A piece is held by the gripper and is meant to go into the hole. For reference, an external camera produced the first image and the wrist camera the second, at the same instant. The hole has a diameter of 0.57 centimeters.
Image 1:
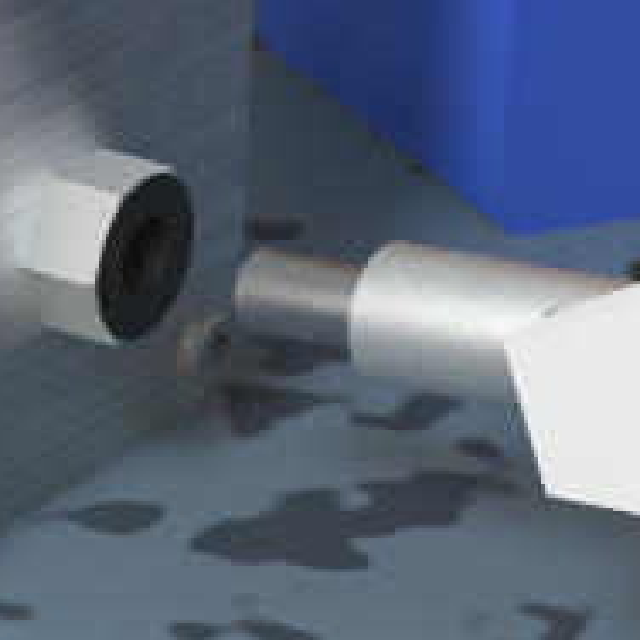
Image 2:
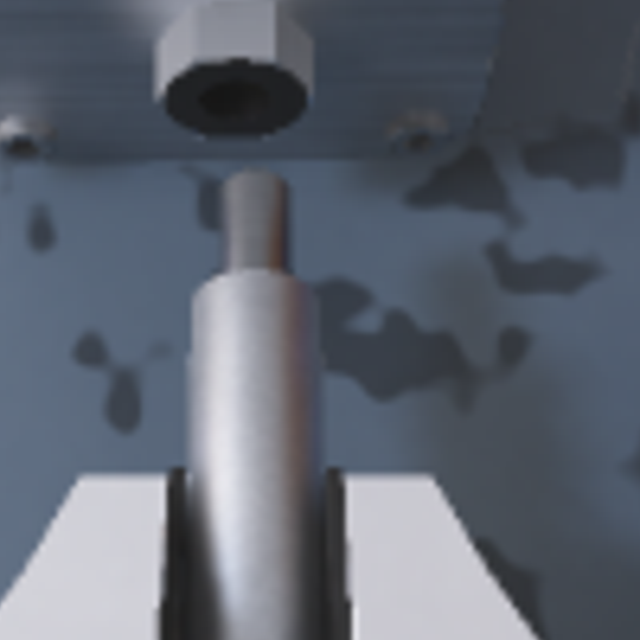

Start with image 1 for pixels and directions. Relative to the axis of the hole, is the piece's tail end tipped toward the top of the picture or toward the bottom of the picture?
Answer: up
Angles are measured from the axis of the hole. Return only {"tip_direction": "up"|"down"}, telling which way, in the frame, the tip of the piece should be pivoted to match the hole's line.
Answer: {"tip_direction": "up"}
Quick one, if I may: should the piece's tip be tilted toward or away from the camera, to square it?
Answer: Toward
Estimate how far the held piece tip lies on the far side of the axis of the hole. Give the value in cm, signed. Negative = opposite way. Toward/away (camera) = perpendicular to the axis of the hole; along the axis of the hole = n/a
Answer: +0.17
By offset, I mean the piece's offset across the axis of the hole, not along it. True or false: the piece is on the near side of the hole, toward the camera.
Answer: False
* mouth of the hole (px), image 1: [145, 257]
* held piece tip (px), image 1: [247, 288]
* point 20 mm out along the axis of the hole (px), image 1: [403, 329]
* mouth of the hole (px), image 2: [235, 100]
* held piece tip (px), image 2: [255, 183]
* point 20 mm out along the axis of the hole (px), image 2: [238, 329]
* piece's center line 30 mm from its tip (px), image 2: [255, 547]
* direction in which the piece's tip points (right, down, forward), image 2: [0.00, -0.81, 0.58]
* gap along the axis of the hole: 0.71 cm
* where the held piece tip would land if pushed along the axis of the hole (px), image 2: [254, 106]
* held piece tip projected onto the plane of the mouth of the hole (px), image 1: [157, 262]
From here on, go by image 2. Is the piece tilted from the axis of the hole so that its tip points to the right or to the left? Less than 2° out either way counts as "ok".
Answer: ok
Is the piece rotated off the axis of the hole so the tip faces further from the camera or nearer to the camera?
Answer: further
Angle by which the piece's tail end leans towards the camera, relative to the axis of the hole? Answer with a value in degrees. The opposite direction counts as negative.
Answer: +6
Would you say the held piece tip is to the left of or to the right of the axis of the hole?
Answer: right
